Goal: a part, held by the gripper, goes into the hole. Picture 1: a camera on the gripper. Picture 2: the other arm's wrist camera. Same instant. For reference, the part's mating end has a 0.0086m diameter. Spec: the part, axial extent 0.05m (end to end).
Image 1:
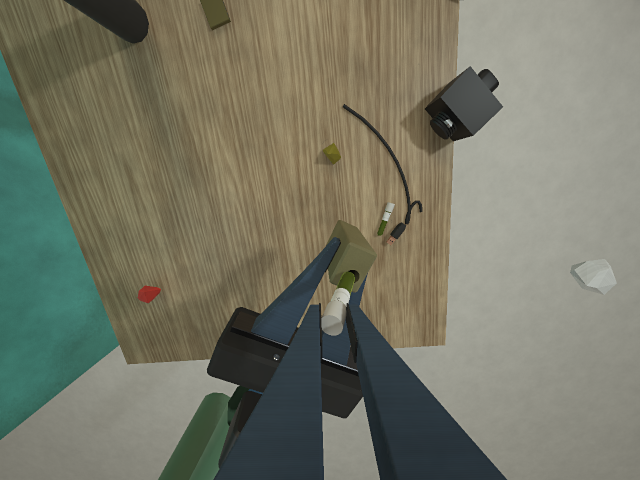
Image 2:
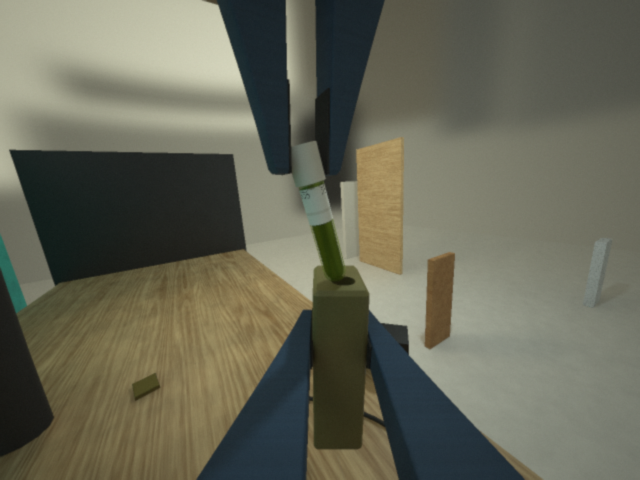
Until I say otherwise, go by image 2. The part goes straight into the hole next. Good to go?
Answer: Not yet. Swing the part's tail end 14° right and 9° farther from the camera, pivoting on its leading end. Shift the part 2.4 mm right. Then guide it straight in.
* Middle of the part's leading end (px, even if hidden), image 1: [349, 275]
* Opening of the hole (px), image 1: [352, 276]
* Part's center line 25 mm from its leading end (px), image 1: [341, 295]
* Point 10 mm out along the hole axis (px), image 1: [354, 284]
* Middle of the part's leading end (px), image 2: [337, 279]
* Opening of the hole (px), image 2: [343, 280]
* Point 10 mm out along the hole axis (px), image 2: [343, 256]
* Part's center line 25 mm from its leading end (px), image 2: [320, 219]
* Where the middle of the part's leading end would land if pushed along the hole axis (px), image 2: [337, 280]
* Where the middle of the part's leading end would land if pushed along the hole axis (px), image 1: [348, 275]
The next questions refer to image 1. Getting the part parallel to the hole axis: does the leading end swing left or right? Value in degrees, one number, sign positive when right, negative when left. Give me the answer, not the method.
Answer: -16
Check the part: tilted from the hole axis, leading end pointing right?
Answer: Yes
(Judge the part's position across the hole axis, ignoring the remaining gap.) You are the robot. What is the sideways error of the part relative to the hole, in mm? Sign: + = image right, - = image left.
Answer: -1.7 mm
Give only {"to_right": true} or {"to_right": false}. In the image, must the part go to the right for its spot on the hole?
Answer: {"to_right": true}
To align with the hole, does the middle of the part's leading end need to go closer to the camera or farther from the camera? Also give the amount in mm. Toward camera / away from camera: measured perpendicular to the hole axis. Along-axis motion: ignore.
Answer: 1.6 mm farther
